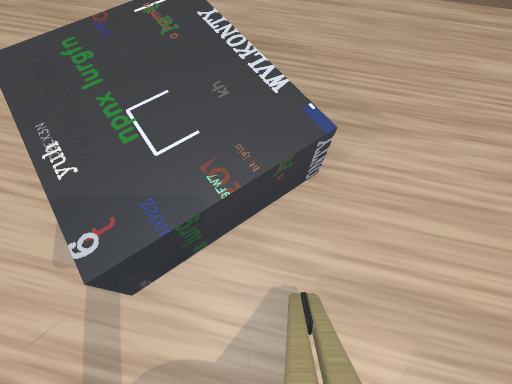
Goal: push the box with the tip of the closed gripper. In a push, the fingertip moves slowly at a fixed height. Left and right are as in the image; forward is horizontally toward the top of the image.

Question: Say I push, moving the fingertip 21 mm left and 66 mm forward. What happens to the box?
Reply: It slides, and turns counterclockwise by about 5° (seen from above).

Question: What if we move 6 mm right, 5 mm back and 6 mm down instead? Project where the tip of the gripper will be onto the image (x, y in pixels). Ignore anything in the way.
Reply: (313, 310)
